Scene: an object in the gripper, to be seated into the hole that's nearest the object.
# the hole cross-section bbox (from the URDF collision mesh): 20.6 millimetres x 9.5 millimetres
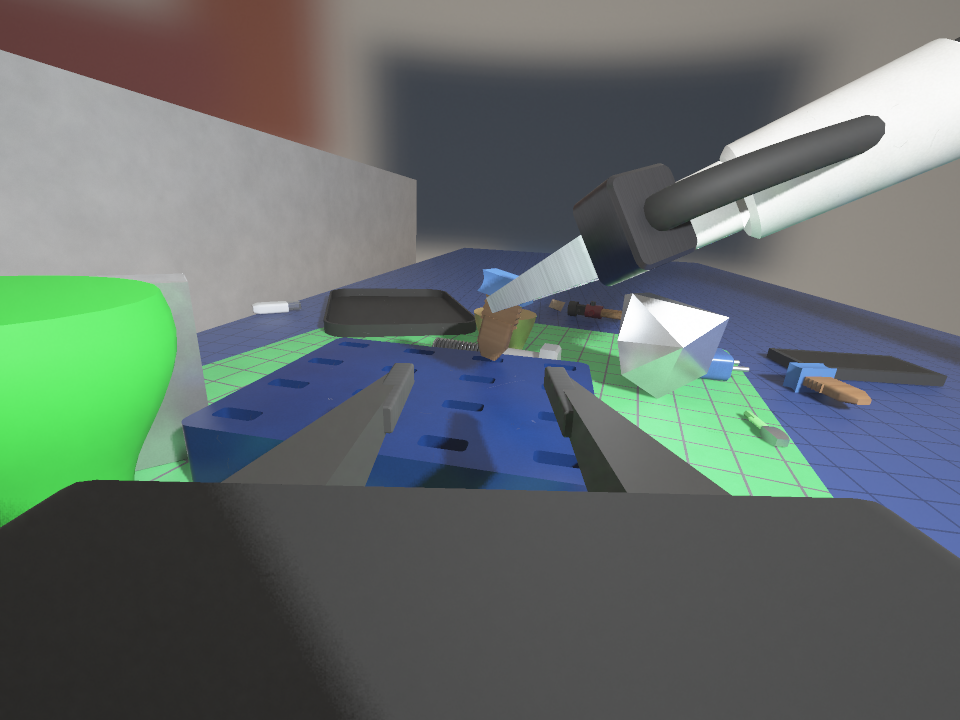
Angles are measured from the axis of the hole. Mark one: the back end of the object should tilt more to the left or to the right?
left

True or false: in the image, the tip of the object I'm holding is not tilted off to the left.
False

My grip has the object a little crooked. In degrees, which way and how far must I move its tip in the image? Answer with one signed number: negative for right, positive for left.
-11°

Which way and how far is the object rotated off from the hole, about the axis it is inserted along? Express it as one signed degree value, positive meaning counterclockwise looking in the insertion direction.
-14°
